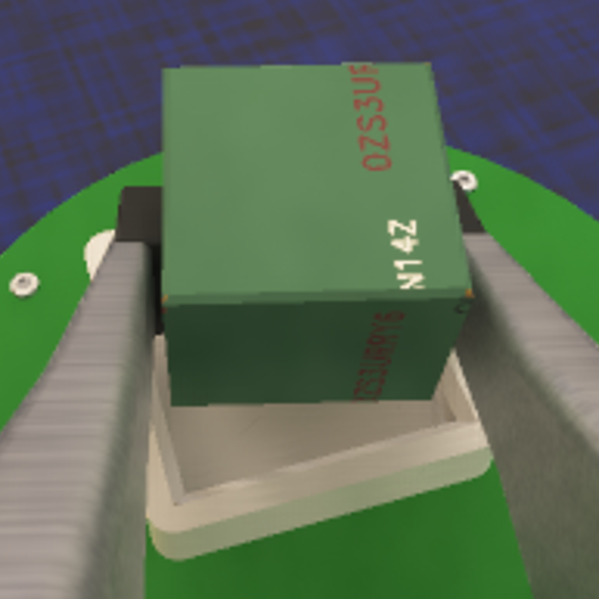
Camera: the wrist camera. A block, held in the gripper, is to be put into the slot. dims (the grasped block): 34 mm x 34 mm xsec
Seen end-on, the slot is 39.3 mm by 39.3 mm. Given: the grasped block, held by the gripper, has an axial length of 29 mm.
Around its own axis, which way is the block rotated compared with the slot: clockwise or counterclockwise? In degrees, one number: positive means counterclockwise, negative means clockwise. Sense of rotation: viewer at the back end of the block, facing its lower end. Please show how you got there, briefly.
Across its lower end, its midline runs from (177, 295) to (407, 289)
Matched to the slot, that would run from (180, 319) to (401, 265)
So it's rolled about 14° clockwise
Final answer: -14
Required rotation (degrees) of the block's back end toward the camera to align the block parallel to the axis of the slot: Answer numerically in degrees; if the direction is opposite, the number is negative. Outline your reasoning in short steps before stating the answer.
Lower end at (292, 292)
20 mm back along its center line: (302, 213)
If it were straight, that would be at (297, 203)
The difference has a component of 9.4 px toward the camera
At about 6.31 px/mm, that's 9.4 / 6.31 = 1.5 mm
Its back end leans asin(1.5 / 20) = 4° that way, so its lower end points away from the camera
Final answer: -4
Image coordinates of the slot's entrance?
(281, 331)
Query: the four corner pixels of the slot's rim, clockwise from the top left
(122, 257), (361, 201), (458, 413), (184, 488)
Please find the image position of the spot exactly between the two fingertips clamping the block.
(290, 227)
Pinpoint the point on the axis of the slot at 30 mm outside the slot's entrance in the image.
(286, 204)
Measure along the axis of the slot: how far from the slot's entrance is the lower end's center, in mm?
9.8 mm
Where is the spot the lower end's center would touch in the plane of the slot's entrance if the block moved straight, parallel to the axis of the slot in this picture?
(290, 329)
